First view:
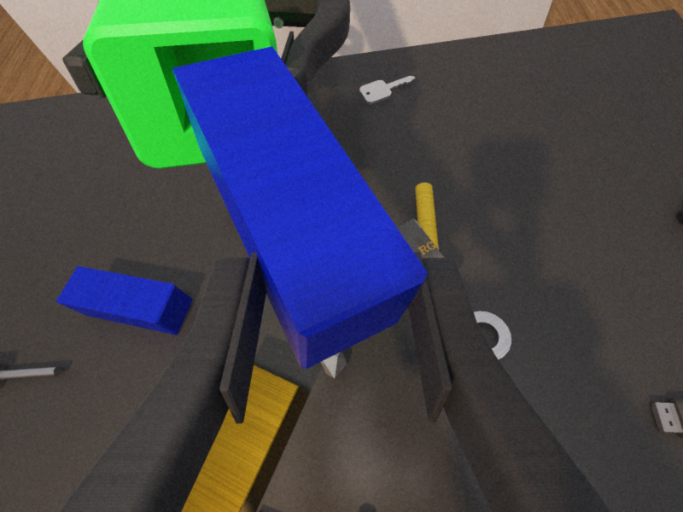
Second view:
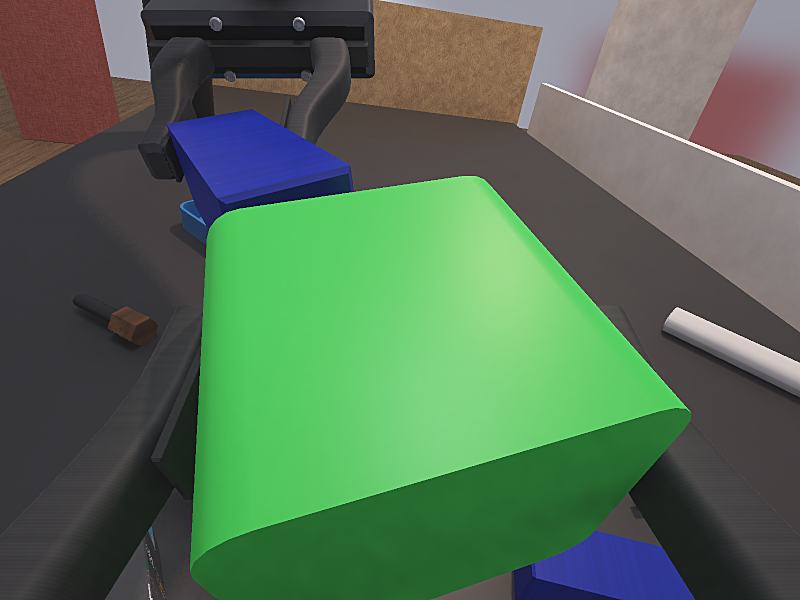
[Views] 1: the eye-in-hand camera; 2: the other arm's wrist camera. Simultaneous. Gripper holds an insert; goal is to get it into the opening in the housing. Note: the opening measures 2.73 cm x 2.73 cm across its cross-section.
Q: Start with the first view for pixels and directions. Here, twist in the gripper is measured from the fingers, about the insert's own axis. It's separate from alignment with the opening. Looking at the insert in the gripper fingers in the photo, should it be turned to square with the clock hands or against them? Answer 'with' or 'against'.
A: against
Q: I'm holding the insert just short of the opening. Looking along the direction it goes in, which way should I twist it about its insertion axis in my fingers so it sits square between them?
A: Counterclockwise
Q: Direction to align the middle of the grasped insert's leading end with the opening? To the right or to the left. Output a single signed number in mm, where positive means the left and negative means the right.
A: +4
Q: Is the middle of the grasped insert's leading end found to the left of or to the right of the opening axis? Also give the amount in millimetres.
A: Right, 4 mm
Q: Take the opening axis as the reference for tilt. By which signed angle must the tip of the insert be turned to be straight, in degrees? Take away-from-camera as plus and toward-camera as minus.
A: +7.3°
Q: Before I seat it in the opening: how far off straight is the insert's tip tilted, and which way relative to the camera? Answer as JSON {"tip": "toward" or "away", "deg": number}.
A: {"tip": "toward", "deg": 7.3}
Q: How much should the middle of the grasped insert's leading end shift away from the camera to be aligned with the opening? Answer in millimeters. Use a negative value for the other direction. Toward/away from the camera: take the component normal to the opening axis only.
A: +2
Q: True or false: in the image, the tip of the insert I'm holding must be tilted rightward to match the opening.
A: True
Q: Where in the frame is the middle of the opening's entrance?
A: [216, 89]
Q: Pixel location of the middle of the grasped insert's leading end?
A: [231, 98]
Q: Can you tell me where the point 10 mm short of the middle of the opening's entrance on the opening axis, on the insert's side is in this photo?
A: [217, 106]
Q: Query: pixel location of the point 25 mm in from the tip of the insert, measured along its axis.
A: [263, 156]
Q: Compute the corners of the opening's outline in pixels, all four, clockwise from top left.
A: [153, 46], [253, 39], [265, 124], [184, 133]
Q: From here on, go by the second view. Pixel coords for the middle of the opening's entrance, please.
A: [334, 274]
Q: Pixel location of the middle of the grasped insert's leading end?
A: [303, 244]
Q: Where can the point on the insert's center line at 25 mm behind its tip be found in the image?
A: [268, 207]
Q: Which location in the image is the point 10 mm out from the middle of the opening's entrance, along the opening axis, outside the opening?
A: [326, 245]
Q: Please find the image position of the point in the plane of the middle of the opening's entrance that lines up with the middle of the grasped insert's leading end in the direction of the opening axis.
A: [309, 271]
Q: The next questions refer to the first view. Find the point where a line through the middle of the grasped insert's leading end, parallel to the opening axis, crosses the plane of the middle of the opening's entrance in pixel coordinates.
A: [230, 82]
